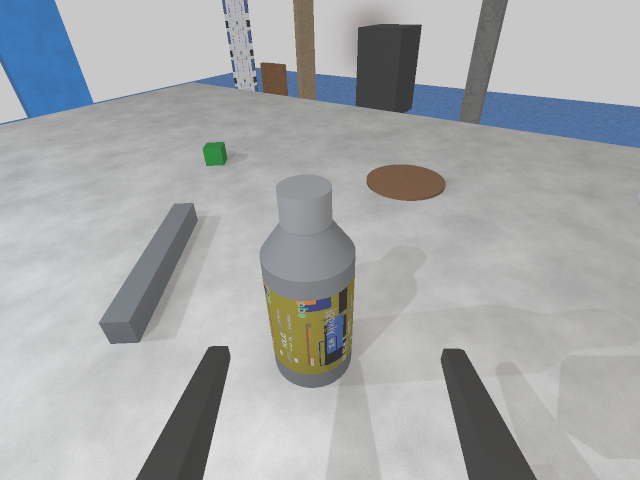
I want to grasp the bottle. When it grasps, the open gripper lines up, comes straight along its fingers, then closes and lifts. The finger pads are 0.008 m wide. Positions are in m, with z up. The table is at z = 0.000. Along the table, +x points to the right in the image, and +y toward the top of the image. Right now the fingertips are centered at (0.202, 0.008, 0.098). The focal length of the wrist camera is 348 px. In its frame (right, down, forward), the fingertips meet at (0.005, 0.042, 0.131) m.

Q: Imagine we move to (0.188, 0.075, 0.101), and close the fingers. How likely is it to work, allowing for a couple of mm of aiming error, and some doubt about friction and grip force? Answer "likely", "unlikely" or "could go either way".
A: could go either way
